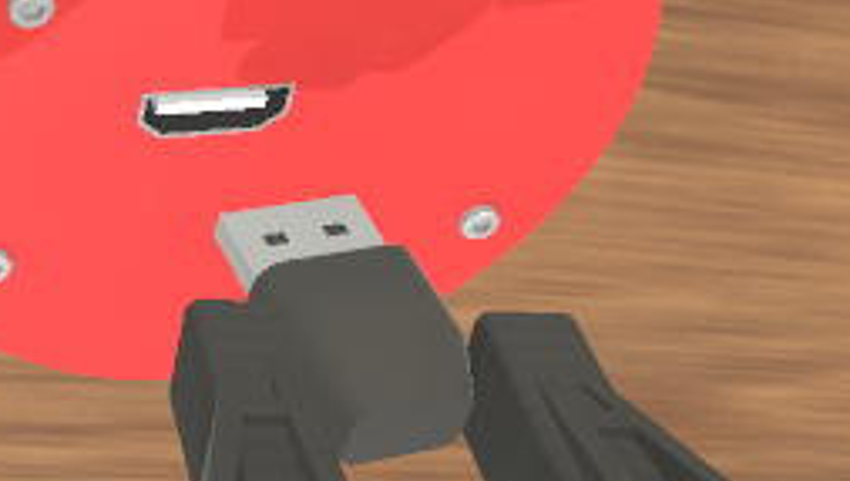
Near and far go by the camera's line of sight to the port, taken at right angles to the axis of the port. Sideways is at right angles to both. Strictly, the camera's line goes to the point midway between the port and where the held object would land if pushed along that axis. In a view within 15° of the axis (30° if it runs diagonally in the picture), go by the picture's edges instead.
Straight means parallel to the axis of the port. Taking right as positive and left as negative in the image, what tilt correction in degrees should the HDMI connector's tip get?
6°
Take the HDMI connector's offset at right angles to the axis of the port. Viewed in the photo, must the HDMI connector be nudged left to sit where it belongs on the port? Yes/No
Yes
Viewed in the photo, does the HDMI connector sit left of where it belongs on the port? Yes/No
No
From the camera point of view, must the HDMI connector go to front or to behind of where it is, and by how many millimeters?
To front, 3.6 mm
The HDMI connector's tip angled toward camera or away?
toward
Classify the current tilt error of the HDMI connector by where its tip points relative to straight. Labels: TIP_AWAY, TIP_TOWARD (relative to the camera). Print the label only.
TIP_TOWARD
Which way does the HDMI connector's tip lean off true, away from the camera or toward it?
Toward
